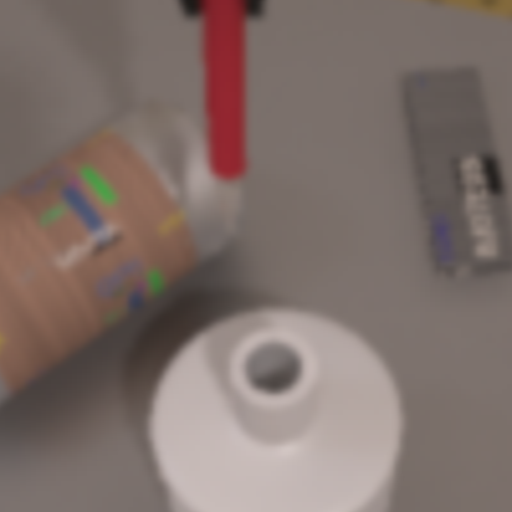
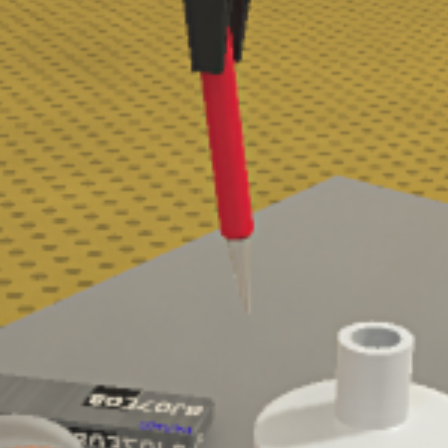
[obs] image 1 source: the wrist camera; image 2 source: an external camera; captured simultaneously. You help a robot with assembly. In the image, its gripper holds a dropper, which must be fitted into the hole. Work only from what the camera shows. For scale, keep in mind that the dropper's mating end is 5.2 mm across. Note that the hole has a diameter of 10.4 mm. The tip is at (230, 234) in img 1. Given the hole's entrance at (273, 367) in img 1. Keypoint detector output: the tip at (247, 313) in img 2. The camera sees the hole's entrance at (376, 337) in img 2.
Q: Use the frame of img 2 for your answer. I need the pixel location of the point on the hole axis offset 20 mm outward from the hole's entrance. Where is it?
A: (381, 247)

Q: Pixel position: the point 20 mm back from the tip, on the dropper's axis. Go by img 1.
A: (227, 155)

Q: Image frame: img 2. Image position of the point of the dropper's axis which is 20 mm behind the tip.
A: (235, 218)

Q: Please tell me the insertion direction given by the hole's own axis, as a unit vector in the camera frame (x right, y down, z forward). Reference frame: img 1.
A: [0.00, 0.50, 0.87]

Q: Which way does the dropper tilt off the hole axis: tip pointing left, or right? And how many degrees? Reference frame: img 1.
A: 3° left

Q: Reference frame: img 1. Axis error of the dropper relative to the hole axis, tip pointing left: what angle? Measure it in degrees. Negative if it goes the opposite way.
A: 3

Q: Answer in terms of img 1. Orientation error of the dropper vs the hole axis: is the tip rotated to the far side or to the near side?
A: near side

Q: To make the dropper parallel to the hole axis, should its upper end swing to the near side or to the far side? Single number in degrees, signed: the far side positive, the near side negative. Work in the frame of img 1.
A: -9

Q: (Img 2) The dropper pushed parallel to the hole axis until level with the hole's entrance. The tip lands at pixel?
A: (247, 335)

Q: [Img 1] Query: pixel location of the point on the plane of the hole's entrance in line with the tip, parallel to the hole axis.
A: (231, 249)

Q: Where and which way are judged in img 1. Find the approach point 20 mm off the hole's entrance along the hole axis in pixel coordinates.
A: (270, 311)

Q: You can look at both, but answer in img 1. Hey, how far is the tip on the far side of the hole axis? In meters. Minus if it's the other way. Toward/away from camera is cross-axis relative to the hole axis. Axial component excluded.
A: 0.025

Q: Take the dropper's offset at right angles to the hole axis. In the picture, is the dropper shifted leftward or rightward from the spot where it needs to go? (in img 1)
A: It's shifted leftward.
